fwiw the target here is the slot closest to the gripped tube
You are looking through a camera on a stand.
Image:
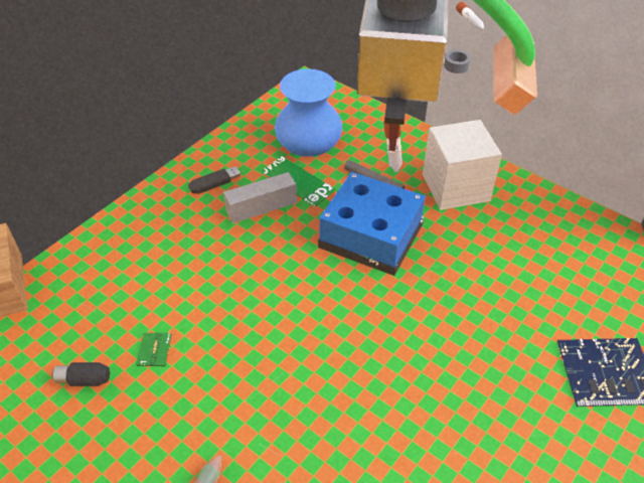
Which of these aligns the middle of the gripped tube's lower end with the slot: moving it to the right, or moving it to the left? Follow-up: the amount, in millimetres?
0.7 mm right
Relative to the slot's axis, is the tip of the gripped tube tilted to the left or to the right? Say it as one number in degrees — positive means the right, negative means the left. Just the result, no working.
8
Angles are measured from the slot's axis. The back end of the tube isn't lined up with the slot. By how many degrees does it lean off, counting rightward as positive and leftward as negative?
-8°
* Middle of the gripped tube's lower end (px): (396,170)
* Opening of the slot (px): (394,200)
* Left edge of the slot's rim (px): (386,200)
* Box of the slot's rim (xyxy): [386, 195, 402, 206]
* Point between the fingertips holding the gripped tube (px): (393,141)
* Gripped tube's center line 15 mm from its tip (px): (395,159)
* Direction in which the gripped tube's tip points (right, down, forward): [0.15, 0.58, 0.80]
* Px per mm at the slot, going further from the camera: 0.8
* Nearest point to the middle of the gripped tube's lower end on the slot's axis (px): (397,171)
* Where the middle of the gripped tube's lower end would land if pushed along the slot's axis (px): (393,200)
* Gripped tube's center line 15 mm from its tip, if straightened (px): (397,157)
